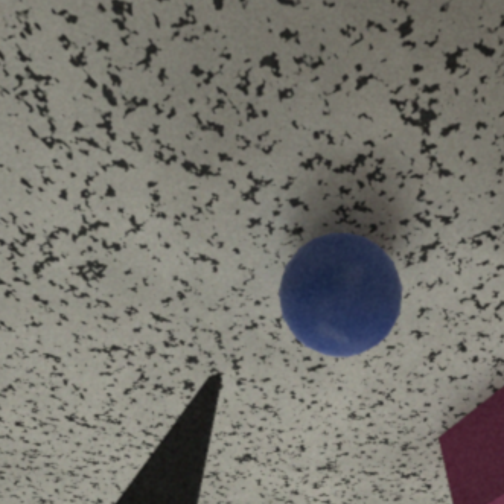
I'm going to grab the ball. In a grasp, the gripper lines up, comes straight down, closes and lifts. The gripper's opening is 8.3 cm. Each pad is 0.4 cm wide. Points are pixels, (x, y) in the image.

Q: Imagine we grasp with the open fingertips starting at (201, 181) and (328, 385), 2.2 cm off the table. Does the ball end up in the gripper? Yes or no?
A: No
